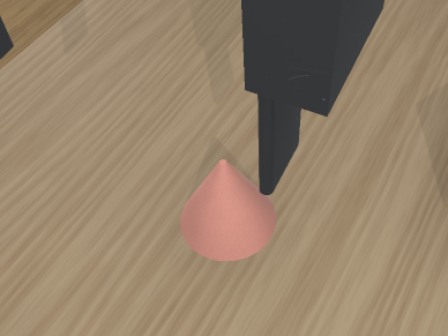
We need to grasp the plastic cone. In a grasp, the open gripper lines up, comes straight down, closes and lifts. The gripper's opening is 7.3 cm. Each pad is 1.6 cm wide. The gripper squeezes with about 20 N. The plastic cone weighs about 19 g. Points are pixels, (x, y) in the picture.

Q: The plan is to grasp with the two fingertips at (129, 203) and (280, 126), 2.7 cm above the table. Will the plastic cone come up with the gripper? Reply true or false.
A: false
